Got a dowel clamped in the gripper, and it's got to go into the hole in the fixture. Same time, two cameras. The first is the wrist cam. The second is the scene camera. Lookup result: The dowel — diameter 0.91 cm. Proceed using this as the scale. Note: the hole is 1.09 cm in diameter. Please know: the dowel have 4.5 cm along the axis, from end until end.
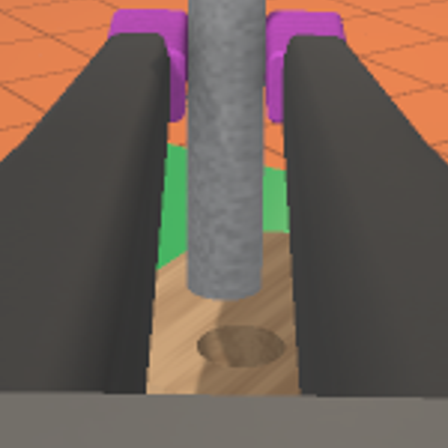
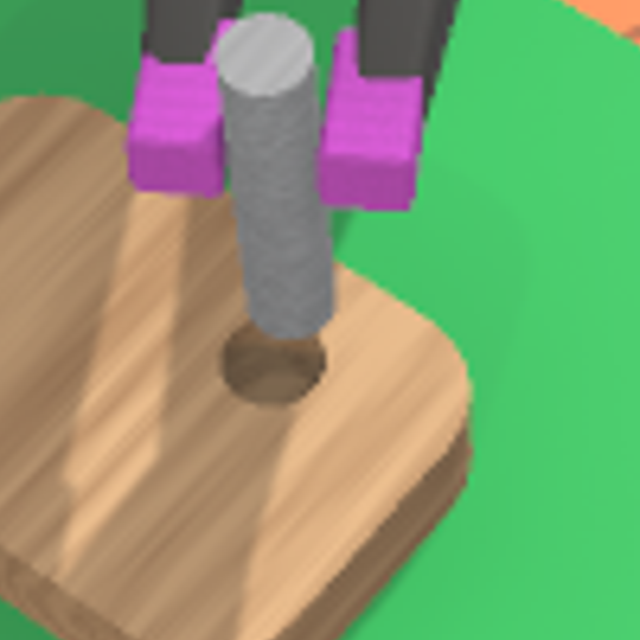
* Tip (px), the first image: [224, 284]
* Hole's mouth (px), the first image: [240, 345]
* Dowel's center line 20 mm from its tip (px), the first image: [225, 126]
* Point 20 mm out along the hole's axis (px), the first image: [242, 194]
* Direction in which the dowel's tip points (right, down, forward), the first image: [-0.01, 0.98, 0.20]
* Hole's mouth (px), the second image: [272, 361]
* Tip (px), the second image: [291, 300]
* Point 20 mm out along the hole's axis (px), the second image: [262, 253]
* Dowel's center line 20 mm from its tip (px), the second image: [280, 196]
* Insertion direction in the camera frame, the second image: [0.01, 0.56, 0.83]
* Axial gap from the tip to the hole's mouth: 9.0 mm
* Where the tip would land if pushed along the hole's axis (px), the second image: [295, 348]
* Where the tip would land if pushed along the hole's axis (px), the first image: [223, 352]
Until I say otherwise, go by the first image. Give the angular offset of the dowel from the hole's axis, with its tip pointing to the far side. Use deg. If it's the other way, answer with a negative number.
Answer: -2
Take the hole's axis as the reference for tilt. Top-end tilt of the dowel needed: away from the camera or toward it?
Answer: The top end needs tilting 2° toward the camera.
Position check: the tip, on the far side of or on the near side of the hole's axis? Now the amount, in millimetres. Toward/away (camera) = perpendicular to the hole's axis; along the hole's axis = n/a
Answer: Near side, 1.8 mm
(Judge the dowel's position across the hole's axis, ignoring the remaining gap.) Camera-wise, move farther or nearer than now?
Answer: Farther
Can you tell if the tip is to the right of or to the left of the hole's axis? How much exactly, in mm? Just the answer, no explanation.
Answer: Left, 2.1 mm
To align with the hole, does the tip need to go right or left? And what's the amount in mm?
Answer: Right, 2.1 mm
